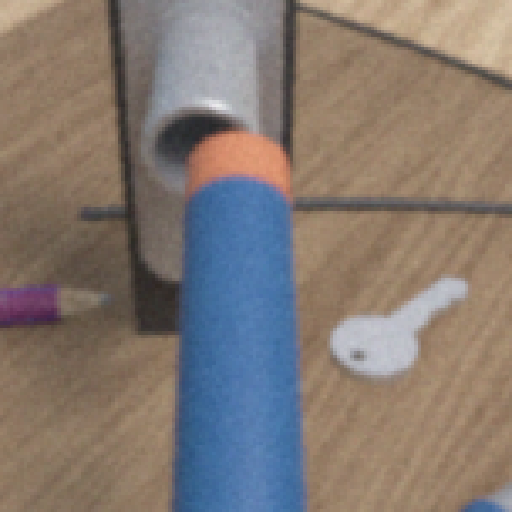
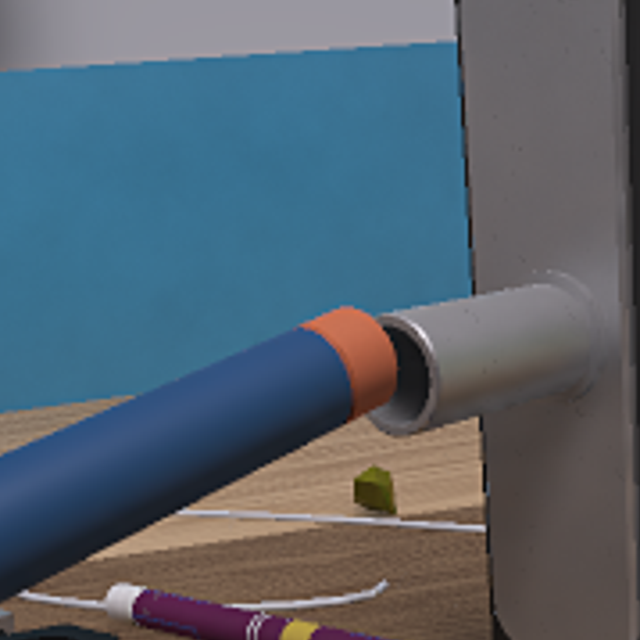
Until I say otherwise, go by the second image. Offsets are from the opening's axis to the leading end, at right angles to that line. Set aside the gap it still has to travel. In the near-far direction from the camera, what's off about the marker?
It's too near the camera.
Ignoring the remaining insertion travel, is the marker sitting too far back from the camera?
No.
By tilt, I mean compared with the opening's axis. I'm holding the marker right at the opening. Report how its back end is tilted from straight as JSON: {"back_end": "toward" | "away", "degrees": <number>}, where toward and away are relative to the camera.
{"back_end": "away", "degrees": 1.8}
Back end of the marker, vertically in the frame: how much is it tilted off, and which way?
9.5°, down
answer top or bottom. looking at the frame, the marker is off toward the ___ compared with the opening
top
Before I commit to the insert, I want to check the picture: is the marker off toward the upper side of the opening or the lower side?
It's off toward the upper side in the picture.
